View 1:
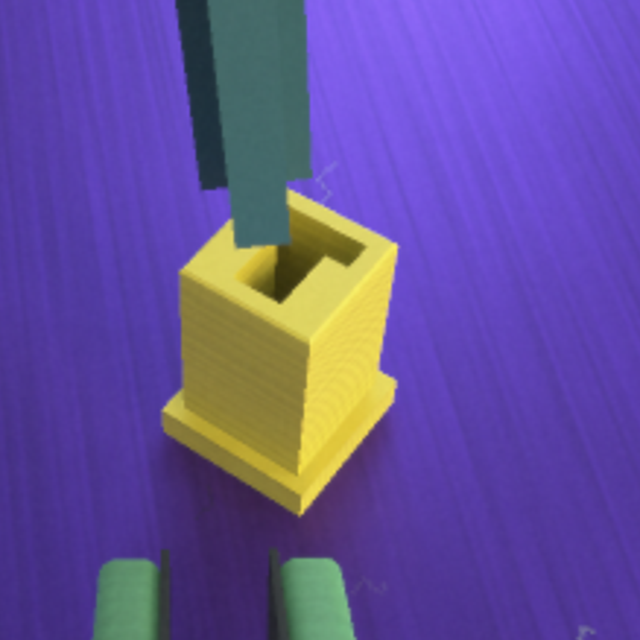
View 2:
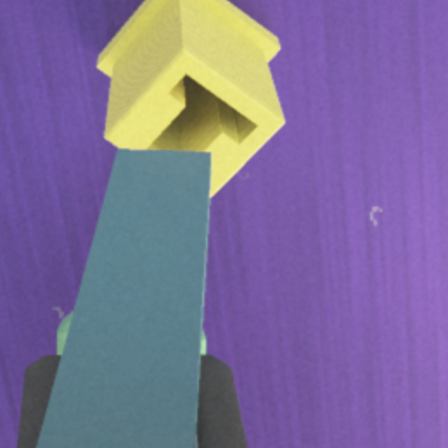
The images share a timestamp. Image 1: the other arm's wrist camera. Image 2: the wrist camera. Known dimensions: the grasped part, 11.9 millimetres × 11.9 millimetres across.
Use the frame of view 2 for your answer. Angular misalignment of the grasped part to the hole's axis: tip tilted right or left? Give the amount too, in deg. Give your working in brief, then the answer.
Tip at (165, 190)
30 mm back along its center line: (141, 345)
If it were straight, that would be at (167, 348)
The difference has a component of 26.1 px left
At about 10.23 px/mm, that's 26.1 / 10.23 = 2.6 mm
Its back end leans asin(2.6 / 30) = 5° that way, so its tip points right
=> Right, 5°
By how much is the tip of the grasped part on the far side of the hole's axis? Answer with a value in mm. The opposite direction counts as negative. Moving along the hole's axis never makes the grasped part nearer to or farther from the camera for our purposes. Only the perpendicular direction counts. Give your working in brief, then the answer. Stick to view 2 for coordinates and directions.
View 2: tip at (165, 190), hole at (192, 131)
View 1: tip at (258, 204), hole at (289, 255)
Let g be the gap along the axis, d the offset away from view 2's camera, and s the offset to the right in view 2
s ≈ -4.1 mm
In view 2 it looks 7.5 mm out along the axis: 0.46 g + 0.89 d + 0.03 s = 7.5
In view 1 it looks 5.2 mm out along the axis: 0.66 g - 0.74 d + 0.12 s = 5.2
Solving: g = 11.5 mm, d = 2.6 mm
=> 2.6
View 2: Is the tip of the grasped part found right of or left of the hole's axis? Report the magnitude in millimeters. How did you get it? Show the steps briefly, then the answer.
Tip at (165, 190), hole at (192, 131)
Gap along the axis ≈ 11.5 mm
Pushed straight in, it lands at (164, 148)
Its miss has a component of 29.1 px left
Scale that way ≈ 7.16 px/mm
Offset = 29.1 / 7.16 = 4.1 mm
=> Left, 4.1 mm
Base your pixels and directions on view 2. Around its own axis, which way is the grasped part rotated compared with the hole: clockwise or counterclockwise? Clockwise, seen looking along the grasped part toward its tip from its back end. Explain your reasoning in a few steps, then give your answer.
Across its tip, its midline runs from (119, 187) to (211, 192)
Matched to the hole, that would run from (129, 163) to (201, 217)
So it's rolled about 40° counterclockwise
=> Counterclockwise
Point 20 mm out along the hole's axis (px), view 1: (298, 123)
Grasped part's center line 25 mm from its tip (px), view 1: (241, 10)
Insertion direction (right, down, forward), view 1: [0.04, 0.57, 0.82]
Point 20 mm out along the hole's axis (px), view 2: (199, 207)
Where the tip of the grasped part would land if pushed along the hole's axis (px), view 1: (255, 275)
